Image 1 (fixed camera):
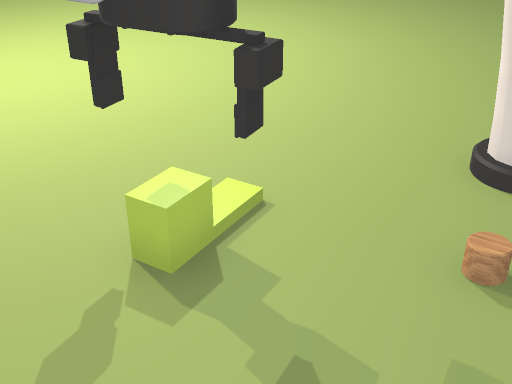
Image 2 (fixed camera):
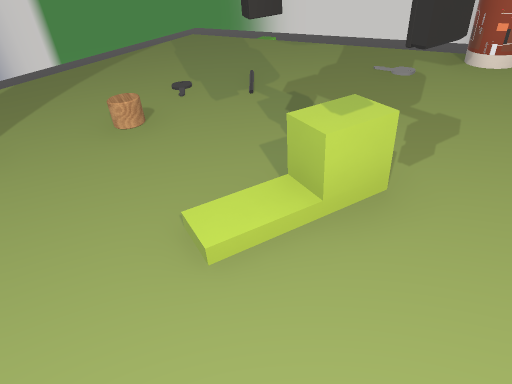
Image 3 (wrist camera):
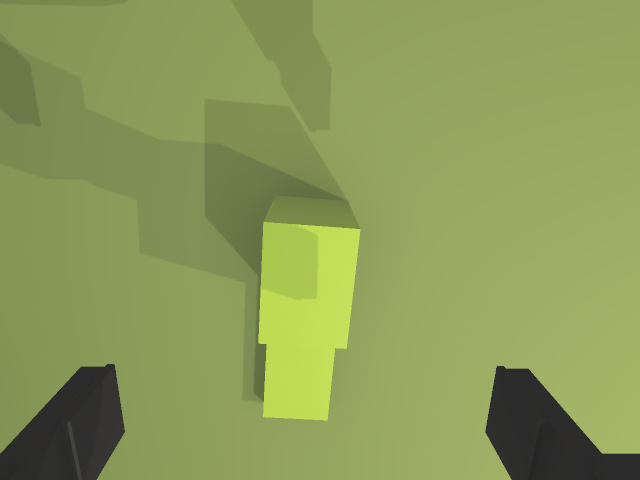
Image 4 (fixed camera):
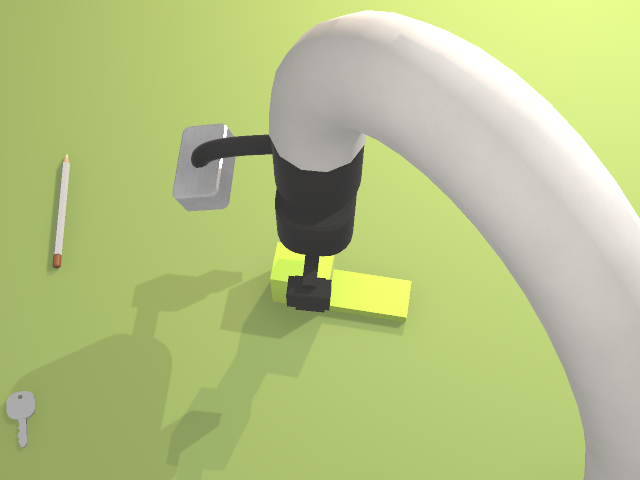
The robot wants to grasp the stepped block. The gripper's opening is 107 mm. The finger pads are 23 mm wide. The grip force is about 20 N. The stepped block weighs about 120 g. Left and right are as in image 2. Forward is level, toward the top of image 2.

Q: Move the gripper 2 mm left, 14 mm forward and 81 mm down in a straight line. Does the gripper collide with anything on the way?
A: No
